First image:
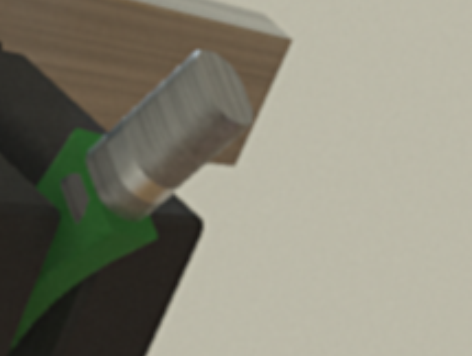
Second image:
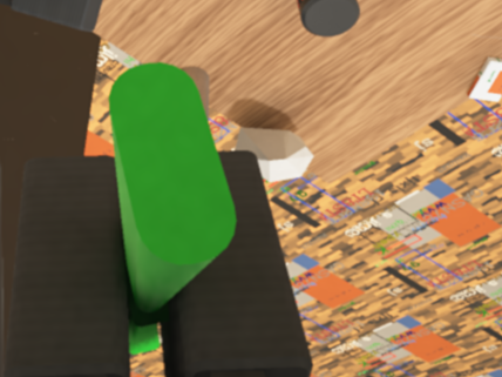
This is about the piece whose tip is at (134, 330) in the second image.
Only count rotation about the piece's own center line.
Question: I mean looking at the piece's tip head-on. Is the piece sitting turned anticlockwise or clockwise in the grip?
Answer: clockwise
